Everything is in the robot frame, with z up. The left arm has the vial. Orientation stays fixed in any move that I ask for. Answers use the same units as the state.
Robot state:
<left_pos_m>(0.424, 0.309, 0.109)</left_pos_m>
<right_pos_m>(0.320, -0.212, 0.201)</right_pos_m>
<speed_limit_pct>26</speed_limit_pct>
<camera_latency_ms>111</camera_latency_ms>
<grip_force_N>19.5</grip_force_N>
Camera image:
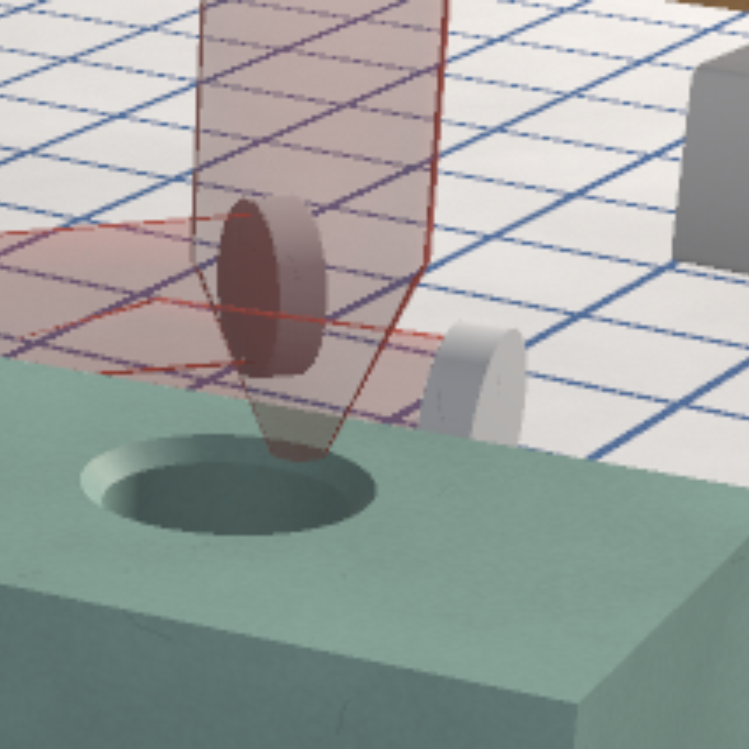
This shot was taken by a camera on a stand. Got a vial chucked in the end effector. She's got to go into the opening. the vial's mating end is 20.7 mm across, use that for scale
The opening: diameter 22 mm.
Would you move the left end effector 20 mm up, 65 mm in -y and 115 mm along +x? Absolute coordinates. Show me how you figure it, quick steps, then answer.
Now at (0.424, 0.309, 0.109)
Move by (0.115, -0.065, 0.020)
x: 0.424 + 0.115 = 0.539
y: 0.309 - 0.065 = 0.244
z: 0.109 + 0.020 = 0.129
=> (0.539, 0.244, 0.129)

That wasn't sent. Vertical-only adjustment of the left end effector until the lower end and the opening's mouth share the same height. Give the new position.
(0.424, 0.309, 0.108)

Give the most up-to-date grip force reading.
19.5 N
